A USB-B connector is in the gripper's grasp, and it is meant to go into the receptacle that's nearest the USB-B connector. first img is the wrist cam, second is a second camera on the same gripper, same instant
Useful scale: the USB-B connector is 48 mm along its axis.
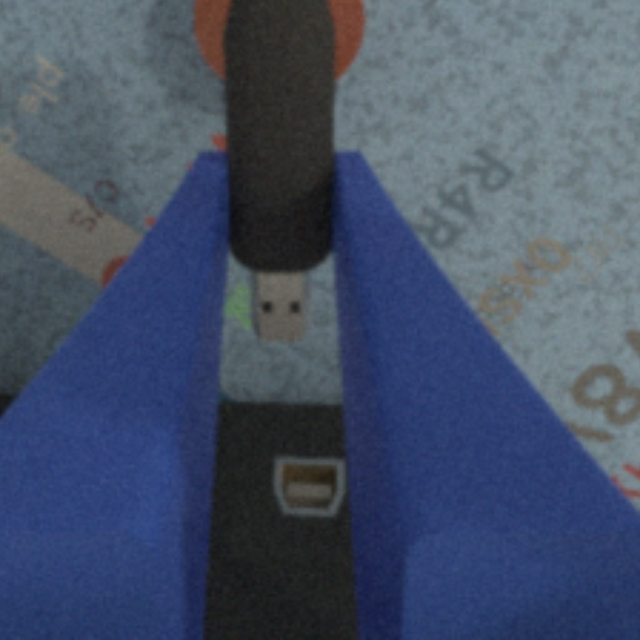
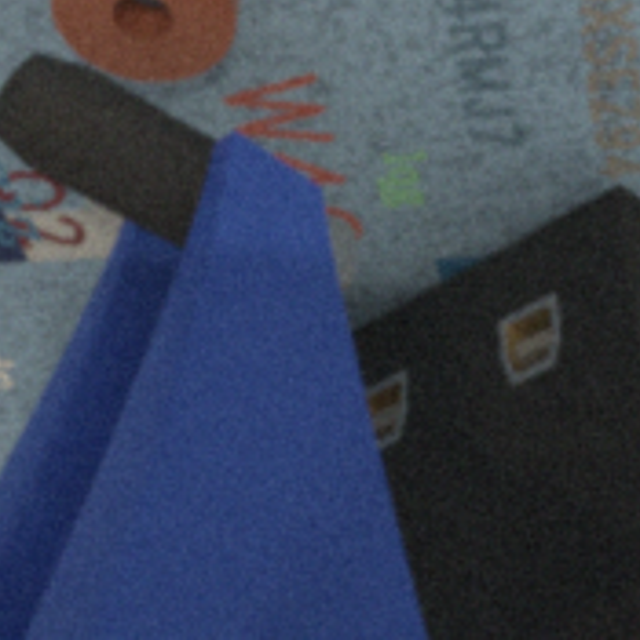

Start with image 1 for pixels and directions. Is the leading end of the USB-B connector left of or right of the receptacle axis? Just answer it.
left
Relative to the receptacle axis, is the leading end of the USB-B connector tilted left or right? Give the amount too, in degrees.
0 degrees
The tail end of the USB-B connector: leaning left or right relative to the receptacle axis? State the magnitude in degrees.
0 degrees
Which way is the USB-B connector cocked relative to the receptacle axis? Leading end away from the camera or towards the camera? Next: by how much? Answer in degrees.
3 degrees away
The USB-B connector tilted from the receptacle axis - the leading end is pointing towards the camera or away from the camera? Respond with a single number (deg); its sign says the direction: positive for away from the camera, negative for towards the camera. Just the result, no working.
3
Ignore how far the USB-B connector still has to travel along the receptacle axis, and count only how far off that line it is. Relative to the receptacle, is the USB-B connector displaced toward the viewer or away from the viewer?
Toward the viewer
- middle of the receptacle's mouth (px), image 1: (309, 486)
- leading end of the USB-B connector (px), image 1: (281, 322)
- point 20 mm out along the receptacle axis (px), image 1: (310, 373)
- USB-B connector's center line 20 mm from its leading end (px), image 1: (280, 194)
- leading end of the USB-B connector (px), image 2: (336, 270)
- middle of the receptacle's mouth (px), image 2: (530, 340)
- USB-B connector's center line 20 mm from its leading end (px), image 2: (212, 201)
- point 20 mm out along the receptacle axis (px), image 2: (425, 271)
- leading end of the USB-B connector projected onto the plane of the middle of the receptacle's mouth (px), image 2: (510, 380)
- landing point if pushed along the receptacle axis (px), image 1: (281, 509)
